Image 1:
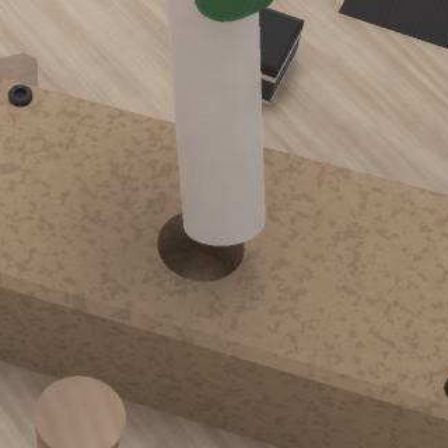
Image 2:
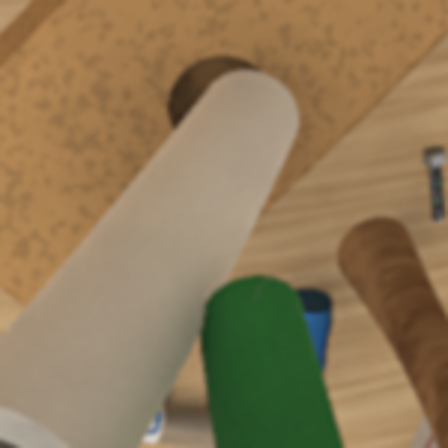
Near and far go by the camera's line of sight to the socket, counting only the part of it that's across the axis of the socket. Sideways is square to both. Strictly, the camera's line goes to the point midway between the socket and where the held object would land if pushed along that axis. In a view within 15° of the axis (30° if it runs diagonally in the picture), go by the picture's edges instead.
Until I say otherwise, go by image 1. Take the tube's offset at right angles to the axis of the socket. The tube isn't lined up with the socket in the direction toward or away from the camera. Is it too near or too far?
Too near
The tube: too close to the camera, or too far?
Too close
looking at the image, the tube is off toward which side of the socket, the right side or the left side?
the right side
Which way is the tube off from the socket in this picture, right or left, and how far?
Right, 3.3 mm
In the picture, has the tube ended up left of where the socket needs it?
No
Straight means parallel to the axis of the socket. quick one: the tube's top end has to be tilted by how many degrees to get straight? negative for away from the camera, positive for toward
+18°
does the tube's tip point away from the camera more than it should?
no
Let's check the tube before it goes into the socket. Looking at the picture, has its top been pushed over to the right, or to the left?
Left
